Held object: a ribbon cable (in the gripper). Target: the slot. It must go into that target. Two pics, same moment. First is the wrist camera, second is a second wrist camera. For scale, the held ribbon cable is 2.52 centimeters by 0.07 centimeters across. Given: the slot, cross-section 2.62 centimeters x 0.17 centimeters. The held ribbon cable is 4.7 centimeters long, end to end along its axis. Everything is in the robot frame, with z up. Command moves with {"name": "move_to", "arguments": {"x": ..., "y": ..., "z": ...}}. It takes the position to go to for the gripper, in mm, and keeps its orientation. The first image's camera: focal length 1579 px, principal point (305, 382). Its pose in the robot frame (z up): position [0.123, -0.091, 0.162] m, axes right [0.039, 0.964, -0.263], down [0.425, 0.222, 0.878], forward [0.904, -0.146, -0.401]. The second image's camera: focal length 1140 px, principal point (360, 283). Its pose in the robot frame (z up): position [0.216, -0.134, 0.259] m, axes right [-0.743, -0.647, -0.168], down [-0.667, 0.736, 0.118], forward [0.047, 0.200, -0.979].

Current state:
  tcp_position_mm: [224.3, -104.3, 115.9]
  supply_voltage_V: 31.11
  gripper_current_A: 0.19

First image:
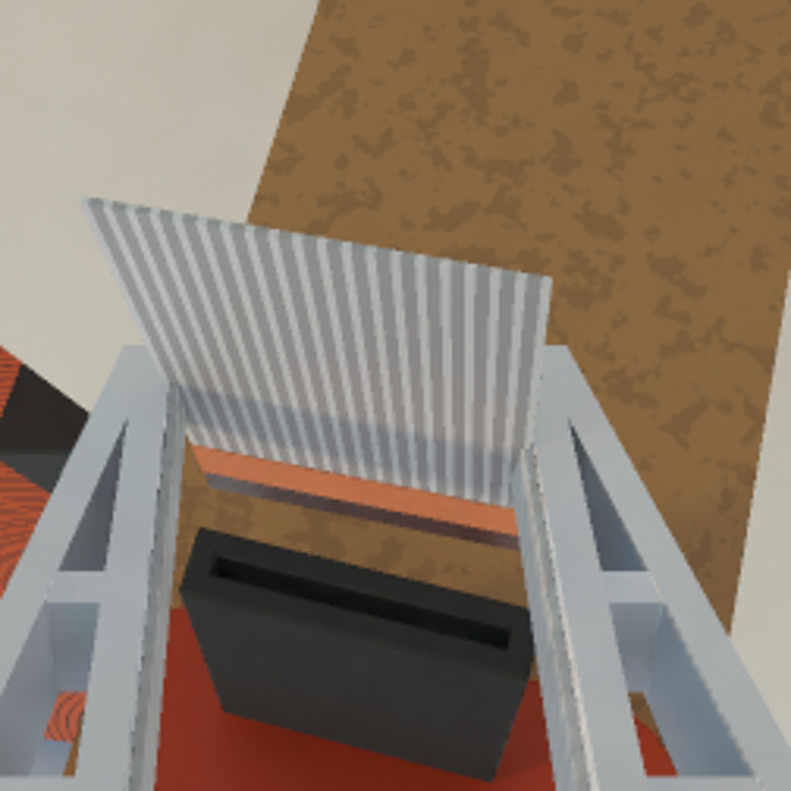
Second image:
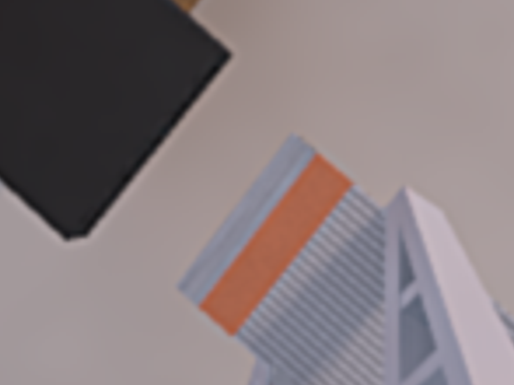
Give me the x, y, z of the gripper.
[224.3, -104.3, 115.9]
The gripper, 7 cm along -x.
{"name": "move_to", "arguments": {"x": 154.3, "y": -104.3, "z": 115.9}}
